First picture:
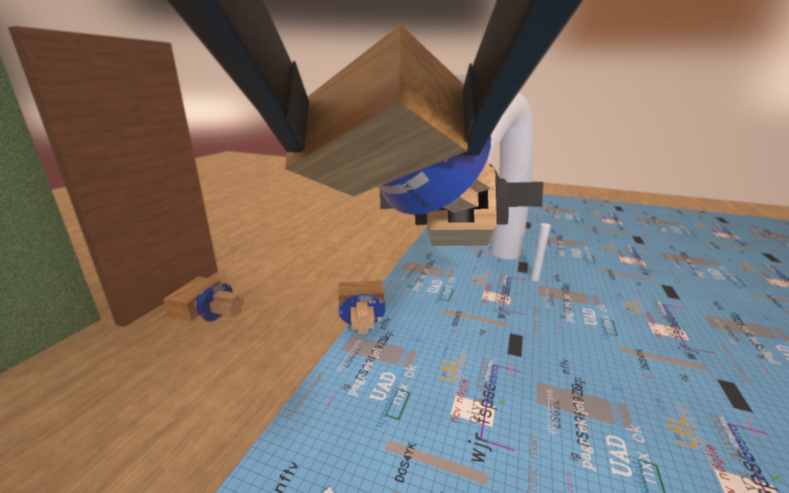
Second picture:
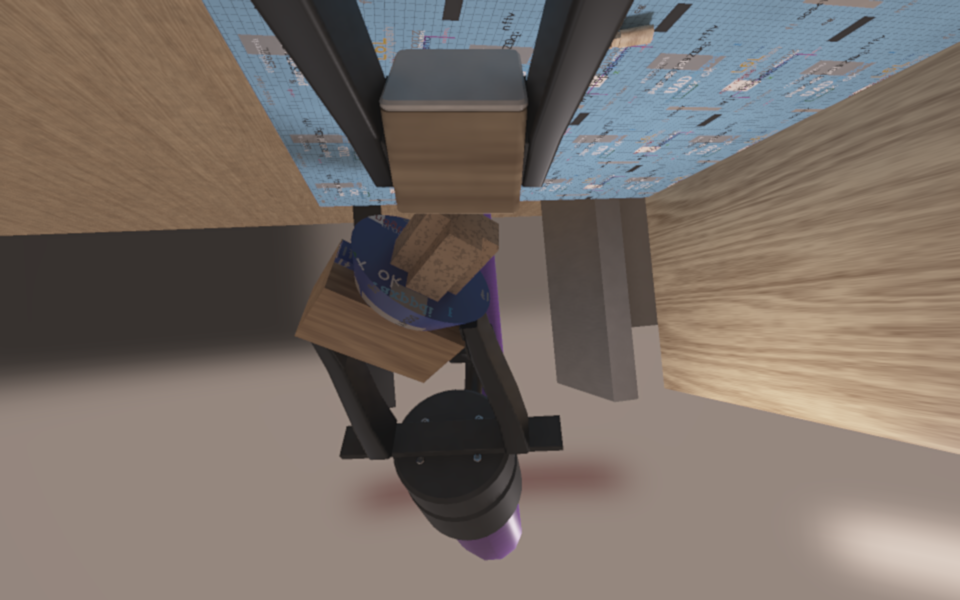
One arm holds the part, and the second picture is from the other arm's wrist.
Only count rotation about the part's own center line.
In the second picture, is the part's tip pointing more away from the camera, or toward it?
toward

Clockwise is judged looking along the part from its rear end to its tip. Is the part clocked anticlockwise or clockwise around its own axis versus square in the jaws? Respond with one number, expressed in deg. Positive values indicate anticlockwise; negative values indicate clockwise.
0.2
